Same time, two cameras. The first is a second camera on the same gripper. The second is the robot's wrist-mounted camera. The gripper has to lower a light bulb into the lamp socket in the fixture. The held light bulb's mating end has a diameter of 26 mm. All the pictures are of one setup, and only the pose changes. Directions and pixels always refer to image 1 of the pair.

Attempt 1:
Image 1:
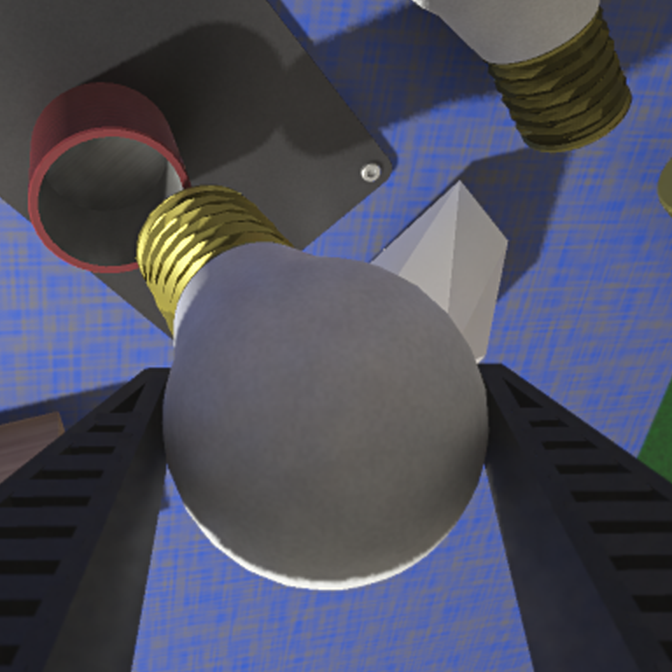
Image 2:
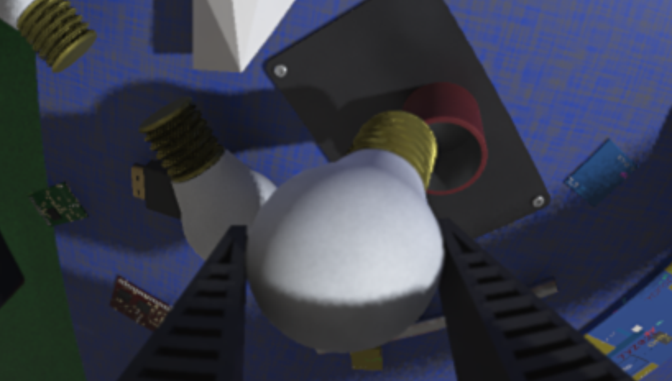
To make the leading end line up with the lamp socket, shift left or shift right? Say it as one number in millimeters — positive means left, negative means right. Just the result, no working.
14.2
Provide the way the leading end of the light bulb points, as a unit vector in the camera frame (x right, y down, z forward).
[-0.41, -0.46, 0.79]

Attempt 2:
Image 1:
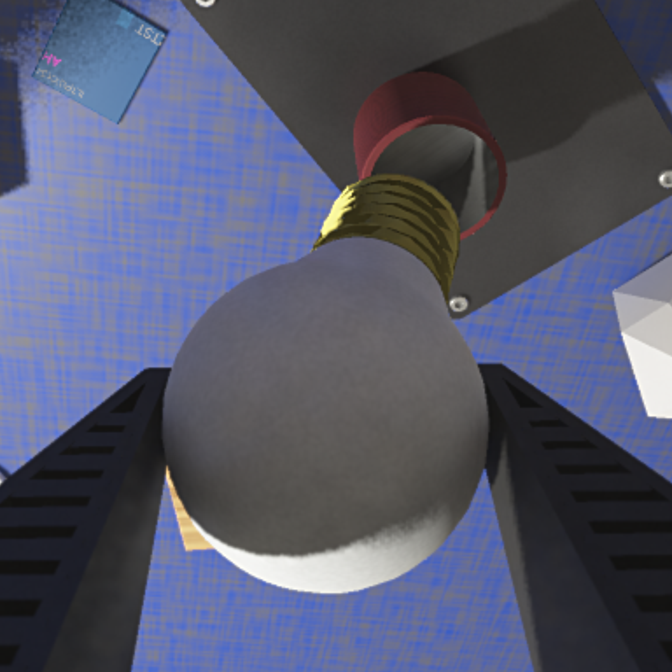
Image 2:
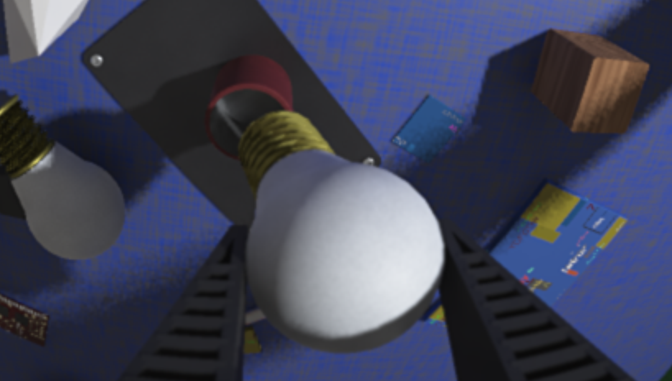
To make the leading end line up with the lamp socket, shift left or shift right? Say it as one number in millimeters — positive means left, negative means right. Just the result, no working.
-9.7
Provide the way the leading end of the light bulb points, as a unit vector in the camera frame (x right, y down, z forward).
[0.29, -0.51, 0.81]

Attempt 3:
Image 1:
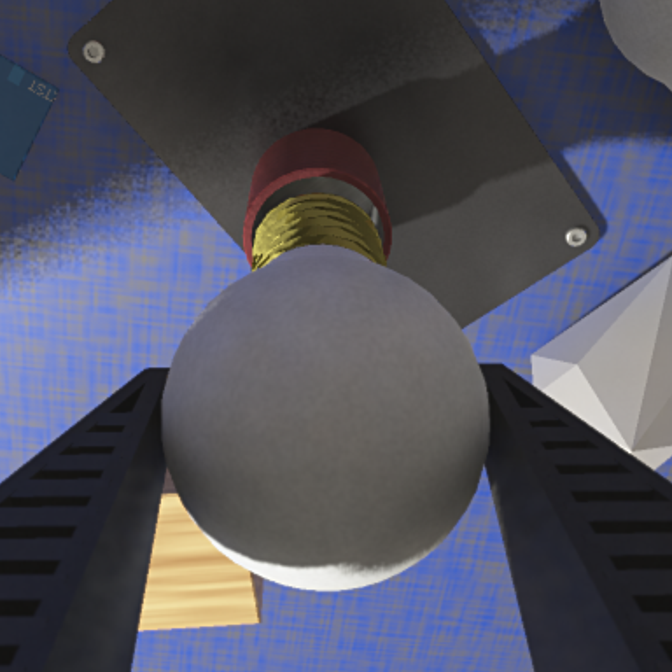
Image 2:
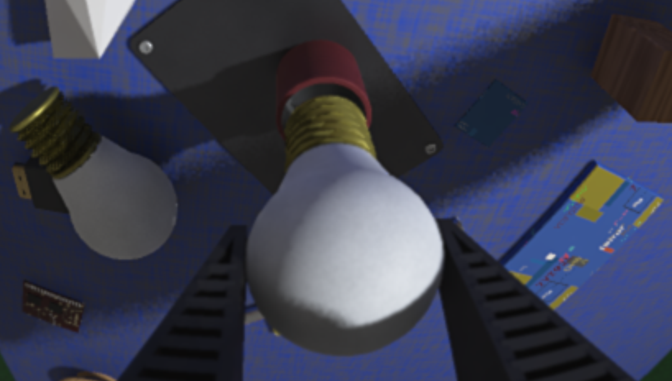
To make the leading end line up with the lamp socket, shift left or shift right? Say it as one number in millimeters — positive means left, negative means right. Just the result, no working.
0.0
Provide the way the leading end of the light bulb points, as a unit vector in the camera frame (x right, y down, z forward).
[0.01, -0.43, 0.90]
